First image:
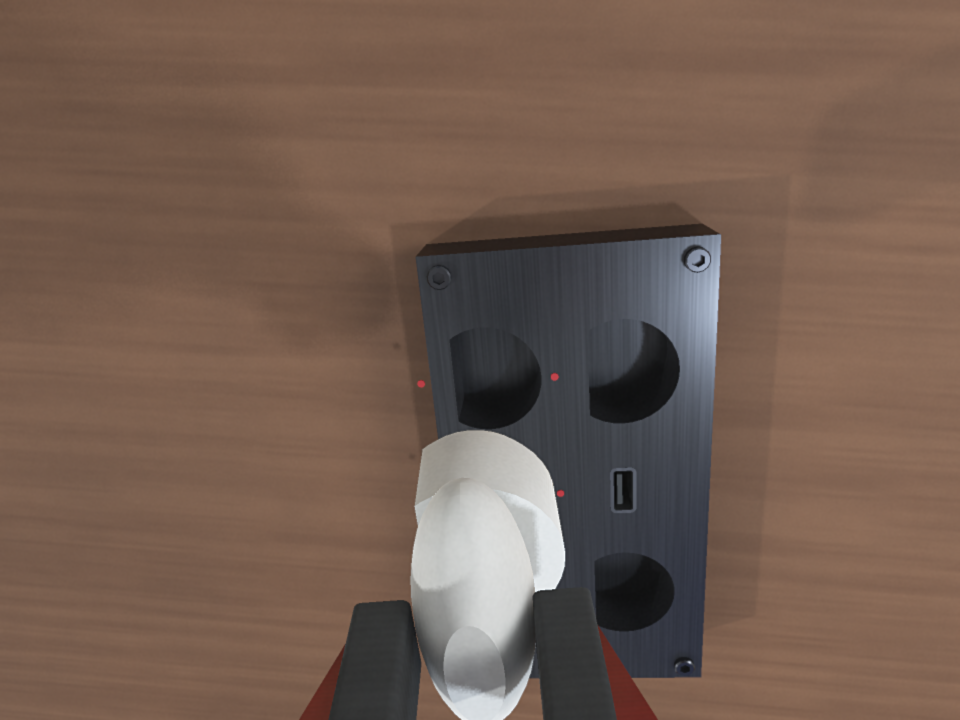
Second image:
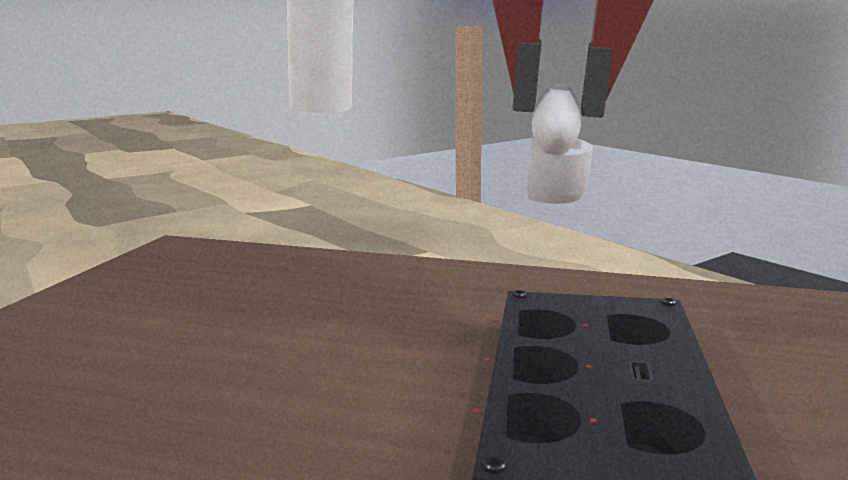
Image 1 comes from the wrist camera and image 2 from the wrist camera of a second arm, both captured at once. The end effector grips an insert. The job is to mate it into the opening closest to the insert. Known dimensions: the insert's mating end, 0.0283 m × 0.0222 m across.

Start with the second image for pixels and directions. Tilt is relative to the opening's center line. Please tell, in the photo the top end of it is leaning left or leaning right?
right

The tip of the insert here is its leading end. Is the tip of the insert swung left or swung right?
It's swung left.

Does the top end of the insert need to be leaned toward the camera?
No

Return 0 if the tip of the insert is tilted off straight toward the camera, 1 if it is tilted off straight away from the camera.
1

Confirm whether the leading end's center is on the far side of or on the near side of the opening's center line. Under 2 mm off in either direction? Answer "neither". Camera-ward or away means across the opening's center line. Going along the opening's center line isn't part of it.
neither

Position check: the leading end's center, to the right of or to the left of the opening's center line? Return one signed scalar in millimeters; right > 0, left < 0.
+1.7

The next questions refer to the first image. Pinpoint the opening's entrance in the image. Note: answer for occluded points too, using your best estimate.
x=486, y=379

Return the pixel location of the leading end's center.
x=475, y=486

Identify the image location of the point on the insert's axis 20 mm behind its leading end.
x=475, y=565

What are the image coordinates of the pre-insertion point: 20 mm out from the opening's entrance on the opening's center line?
x=480, y=412

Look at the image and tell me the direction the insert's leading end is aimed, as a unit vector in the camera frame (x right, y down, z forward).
[0.00, -0.43, 0.90]

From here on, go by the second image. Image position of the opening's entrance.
x=539, y=323

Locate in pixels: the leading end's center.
x=548, y=192

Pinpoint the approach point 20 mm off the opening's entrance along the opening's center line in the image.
x=540, y=276

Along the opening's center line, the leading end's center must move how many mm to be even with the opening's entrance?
53.6 mm

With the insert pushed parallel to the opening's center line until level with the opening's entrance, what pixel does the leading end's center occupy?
x=543, y=322

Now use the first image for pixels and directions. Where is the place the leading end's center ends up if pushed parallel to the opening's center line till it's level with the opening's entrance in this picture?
x=492, y=376
